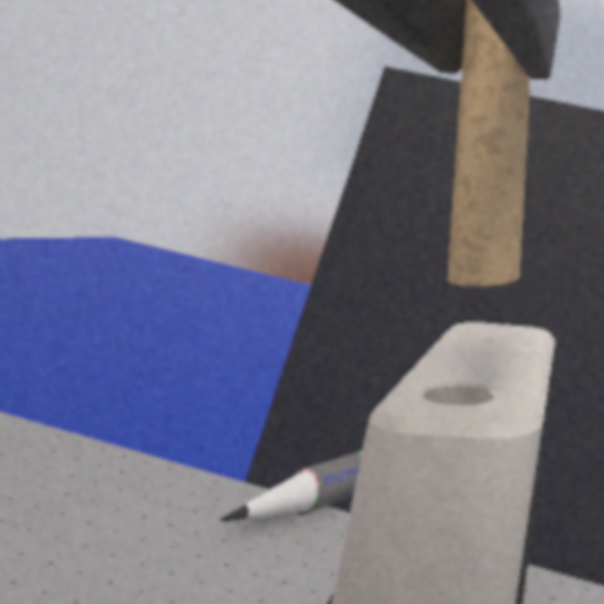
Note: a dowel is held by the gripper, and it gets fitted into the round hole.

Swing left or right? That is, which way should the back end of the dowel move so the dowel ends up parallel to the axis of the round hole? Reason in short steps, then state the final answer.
Tip at x=484, y=277
30 mm back along its center line: x=495, y=100
If it were straight, that would be at x=515, y=103
The difference has a component of 20.2 px left
At about 5.9 px/mm, that's 20.2 / 5.9 = 3.4 mm
Its back end leans asin(3.4 / 30) = 7° that way, so its tip points right
Answer: right

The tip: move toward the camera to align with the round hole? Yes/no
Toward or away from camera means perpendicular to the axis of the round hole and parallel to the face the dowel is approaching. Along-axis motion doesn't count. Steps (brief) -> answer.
Tip at x=484, y=277, round hole at x=459, y=393
Gap along the axis ≈ 21.3 mm
Pushed straight in, it lands at x=459, y=414
Its miss has a component of 21.7 px toward the camera
Scale that way ≈ 1.99 px/mm
Offset = 21.7 / 1.99 = 10.9 mm
Answer: no

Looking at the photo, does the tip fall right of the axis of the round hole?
yes

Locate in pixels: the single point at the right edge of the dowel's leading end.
x=519, y=276

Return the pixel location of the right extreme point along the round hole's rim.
x=494, y=394

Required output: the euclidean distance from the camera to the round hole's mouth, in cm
13.2 cm

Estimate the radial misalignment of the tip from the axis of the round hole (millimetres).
10.9 mm
